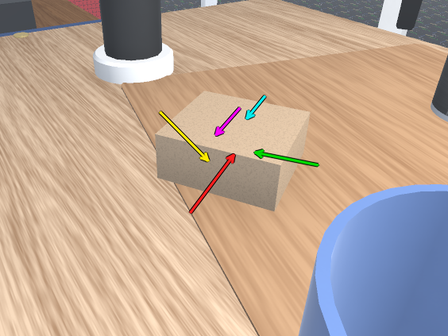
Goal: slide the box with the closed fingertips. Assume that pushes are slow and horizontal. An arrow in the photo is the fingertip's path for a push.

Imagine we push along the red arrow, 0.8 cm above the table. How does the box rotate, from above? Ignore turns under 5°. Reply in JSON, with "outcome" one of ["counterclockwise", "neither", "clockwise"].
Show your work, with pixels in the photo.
The push goes from (190, 212) to (233, 155).
In the photo, it goes mostly up.
The center of mass is at (235, 144). Projected to the push's height, it's at (234, 155).
The push's line passes through the center of mass.
Pushing up, through the center of mass, slides it with almost no turn.
Answer: {"outcome": "neither"}
